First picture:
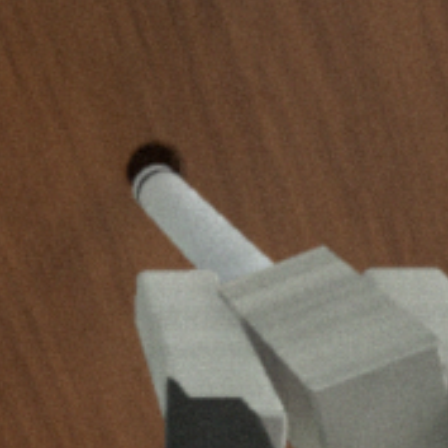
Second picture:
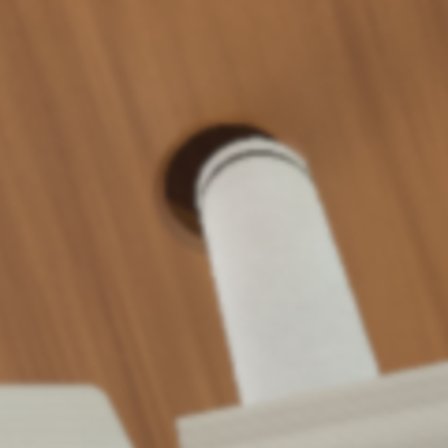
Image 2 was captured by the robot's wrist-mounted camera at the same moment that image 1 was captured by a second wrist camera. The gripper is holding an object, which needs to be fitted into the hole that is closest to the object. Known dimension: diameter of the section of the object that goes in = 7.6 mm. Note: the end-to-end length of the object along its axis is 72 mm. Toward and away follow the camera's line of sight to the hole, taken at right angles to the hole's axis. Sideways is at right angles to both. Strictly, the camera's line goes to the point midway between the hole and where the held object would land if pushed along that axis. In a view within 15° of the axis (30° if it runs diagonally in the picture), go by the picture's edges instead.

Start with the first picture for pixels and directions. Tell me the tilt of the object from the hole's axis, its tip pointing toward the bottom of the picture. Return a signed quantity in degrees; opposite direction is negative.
0
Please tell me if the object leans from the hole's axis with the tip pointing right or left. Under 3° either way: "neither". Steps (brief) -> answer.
Tip at (155, 187)
50 mm back along its center line: (289, 322)
If it were straight, that would be at (250, 327)
The difference has a component of 39.6 px right
At about 8.28 px/mm, that's 39.6 / 8.28 = 4.8 mm
Its tail end leans asin(4.8 / 50) = 6° that way, so its tip points left
=> left
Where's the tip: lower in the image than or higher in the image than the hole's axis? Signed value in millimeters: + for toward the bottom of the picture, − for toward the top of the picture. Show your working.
Tip at (155, 187), hole at (154, 171)
Gap along the axis ≈ 4.5 mm
Pushed straight in, it lands at (149, 178)
Its miss has a component of 7.1 px toward the bottom of the picture
Scale that way ≈ 5.66 px/mm
Offset = 7.1 / 5.66 = 1.3 mm
=> 1.3
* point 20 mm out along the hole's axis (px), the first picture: (184, 213)
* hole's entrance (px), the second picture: (231, 187)
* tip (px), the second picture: (255, 192)
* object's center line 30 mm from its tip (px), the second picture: (304, 367)
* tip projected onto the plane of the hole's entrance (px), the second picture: (242, 170)
